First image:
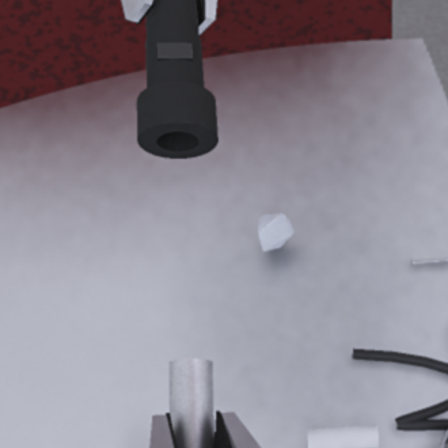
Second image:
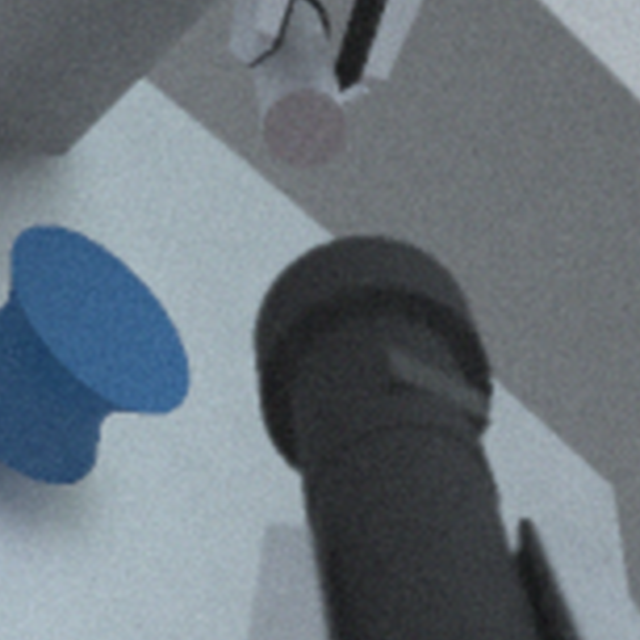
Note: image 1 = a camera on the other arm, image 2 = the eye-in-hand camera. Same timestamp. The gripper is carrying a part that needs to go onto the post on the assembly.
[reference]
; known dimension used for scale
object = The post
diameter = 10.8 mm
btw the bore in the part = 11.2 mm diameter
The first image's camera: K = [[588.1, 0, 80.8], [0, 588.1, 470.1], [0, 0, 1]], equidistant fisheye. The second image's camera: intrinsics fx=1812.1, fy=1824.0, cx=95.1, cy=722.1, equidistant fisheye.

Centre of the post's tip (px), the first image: (190, 362)
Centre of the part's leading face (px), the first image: (177, 141)
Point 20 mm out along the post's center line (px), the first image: (188, 283)
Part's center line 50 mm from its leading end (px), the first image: (171, 5)
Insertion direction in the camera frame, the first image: [0.00, 1.00, 0.00]
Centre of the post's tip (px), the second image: (305, 129)
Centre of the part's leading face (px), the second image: (363, 337)
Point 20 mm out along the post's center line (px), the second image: (317, 189)
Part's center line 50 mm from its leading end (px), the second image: (425, 618)
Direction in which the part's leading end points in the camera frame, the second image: [0.04, -0.59, 0.81]
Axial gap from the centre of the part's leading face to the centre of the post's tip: 60 mm
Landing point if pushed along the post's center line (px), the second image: (317, 120)
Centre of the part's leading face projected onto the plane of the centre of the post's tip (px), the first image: (187, 361)
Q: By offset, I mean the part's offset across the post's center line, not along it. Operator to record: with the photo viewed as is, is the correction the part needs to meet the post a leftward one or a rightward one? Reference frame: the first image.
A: Rightward
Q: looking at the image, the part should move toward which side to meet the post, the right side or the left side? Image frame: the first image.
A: the right side
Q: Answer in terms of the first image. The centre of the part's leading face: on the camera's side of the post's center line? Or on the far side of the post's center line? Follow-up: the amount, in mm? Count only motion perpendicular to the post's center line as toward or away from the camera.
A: Camera's side, 2 mm
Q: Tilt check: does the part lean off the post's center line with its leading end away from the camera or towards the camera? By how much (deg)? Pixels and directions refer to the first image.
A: Away, 3 degrees
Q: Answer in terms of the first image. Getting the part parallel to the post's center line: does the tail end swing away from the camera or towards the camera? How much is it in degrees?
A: Away, 3 degrees
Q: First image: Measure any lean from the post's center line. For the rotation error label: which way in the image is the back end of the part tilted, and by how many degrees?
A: Right, 2°
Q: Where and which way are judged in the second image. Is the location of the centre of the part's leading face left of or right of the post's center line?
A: Right
